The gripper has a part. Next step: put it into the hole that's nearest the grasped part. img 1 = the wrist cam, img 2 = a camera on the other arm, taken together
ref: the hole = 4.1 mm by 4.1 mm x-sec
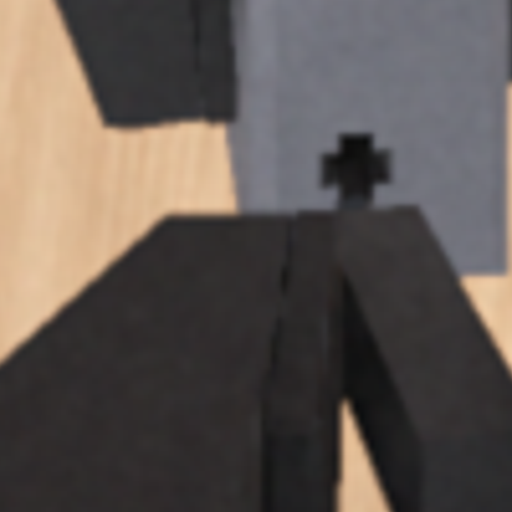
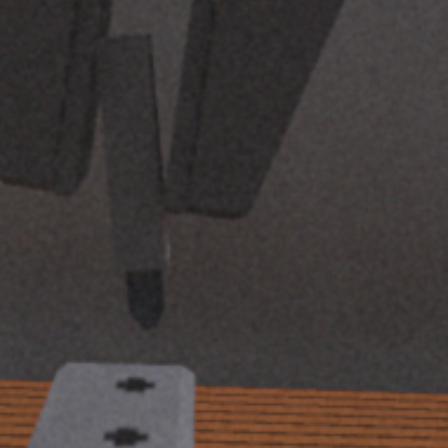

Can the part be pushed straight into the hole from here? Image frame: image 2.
Not yet. Swing the part's tail end 5 degrees to the right, pivoting on its tip. Move the part 1.5 mm to the left. Then push it straight in.
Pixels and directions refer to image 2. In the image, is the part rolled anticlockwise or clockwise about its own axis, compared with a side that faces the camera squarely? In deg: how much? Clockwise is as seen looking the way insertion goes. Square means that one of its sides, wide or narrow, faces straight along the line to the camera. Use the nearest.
Unclear from this view: somewhere between 13 degrees clockwise and 18 degrees anticlockwise. I'd look again from closer, or from another side.
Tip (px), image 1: [342, 216]
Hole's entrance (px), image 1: [356, 168]
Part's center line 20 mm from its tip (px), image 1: [422, 383]
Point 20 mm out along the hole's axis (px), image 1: [401, 313]
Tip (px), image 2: [149, 327]
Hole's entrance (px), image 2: [135, 385]
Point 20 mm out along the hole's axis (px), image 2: [134, 202]
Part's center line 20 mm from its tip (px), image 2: [132, 143]
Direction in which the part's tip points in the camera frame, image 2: [0.09, 0.99, 0.06]
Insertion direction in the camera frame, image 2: [0.01, 1.00, 0.08]
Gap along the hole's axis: 6.3 mm
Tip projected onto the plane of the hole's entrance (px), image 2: [149, 384]
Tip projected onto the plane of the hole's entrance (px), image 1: [331, 175]
